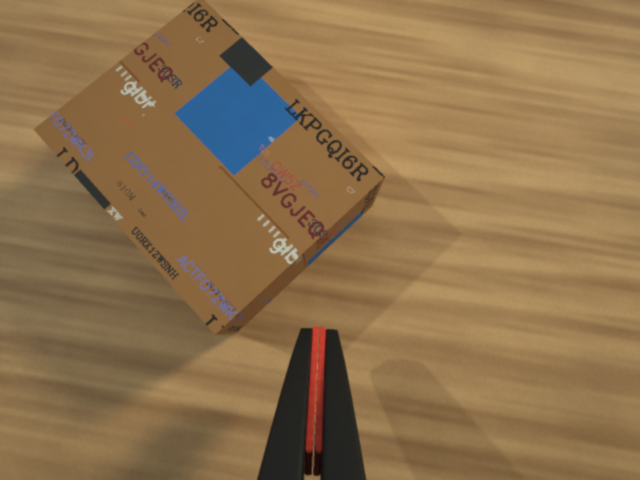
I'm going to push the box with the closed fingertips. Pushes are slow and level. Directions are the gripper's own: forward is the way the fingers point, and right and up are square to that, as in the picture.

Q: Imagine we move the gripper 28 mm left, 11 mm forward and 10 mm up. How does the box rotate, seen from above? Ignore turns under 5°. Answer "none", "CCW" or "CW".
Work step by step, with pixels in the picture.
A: The push goes from (318, 338) to (209, 271).
In the picture, it goes mostly left.
The center of mass is at (219, 171). Projected to the push's height, it's at (212, 160).
The push's line passes below the center of mass.
Pushing left, below the center of mass, turns it clockwise.
Answer: CW
